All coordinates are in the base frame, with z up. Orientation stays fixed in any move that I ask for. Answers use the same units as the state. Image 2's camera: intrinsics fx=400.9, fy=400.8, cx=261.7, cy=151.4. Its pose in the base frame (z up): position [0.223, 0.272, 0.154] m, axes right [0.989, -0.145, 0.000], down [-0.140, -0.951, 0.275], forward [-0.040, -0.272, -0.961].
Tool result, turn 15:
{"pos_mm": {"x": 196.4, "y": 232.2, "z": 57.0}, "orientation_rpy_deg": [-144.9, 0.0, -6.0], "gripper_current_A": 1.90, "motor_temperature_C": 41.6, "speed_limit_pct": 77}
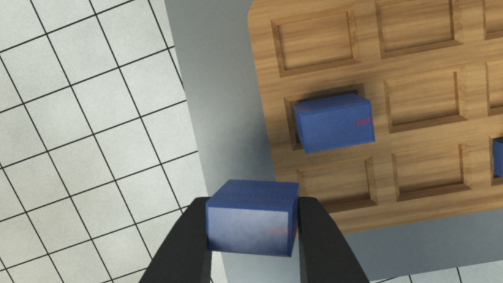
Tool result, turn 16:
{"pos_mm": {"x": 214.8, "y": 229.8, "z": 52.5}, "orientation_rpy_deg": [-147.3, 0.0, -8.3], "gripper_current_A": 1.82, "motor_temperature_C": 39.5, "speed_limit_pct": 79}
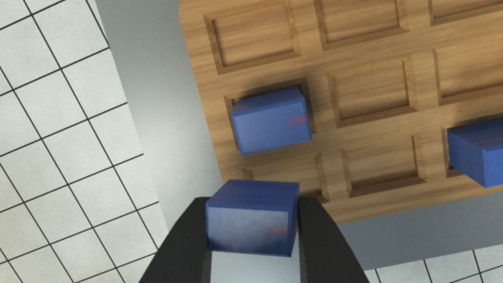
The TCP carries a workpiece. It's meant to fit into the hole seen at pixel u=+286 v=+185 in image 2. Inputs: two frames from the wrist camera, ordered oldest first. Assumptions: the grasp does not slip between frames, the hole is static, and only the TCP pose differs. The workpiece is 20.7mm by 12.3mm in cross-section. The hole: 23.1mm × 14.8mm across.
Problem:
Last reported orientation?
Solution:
[-147.3, 0.0, -8.3]

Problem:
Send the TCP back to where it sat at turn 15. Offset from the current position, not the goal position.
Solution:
{"x": -18.4, "y": 2.4, "z": 4.5}
